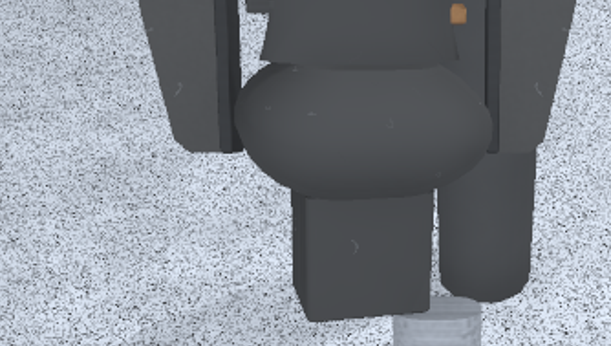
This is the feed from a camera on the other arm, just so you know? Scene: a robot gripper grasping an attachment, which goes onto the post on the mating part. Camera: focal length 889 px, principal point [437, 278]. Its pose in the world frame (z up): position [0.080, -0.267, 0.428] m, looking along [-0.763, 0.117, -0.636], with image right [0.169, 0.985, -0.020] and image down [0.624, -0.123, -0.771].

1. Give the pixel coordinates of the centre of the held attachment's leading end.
[359, 298]
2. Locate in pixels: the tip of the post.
[437, 307]
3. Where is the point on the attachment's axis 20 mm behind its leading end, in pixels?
[361, 149]
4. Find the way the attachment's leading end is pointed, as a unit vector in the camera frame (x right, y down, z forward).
[-0.04, 0.92, 0.39]
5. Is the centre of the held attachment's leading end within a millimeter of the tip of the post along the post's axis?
Yes
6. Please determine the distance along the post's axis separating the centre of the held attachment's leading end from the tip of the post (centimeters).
0.1
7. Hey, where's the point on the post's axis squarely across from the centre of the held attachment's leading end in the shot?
[437, 302]
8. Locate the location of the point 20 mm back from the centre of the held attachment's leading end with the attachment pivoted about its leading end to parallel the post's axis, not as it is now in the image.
[354, 147]
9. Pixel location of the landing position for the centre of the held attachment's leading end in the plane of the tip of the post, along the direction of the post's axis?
[359, 302]
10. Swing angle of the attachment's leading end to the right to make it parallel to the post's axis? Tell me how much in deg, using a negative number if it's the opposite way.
+2.4
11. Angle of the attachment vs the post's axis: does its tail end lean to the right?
Yes
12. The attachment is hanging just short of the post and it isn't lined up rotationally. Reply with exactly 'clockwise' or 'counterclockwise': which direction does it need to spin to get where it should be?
clockwise
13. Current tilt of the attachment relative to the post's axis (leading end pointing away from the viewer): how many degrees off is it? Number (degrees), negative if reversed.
+3.0
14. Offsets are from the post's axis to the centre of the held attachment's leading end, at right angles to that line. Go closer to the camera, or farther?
Closer.
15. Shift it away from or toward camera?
Toward
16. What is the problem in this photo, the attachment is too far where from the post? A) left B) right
A
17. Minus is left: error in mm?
-10 mm
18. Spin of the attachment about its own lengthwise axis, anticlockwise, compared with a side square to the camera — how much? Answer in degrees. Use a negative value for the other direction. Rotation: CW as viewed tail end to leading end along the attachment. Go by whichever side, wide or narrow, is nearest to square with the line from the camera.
+13.0
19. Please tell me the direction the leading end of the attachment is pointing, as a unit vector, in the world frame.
[0.27, -0.11, -0.96]
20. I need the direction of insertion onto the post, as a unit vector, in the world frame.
[0.32, -0.08, -0.94]
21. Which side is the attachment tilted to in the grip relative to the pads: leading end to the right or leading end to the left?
Left
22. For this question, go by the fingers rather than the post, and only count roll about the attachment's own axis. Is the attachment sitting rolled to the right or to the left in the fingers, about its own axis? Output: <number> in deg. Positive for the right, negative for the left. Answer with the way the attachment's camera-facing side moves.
+17.4
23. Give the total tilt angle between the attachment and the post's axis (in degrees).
3.9
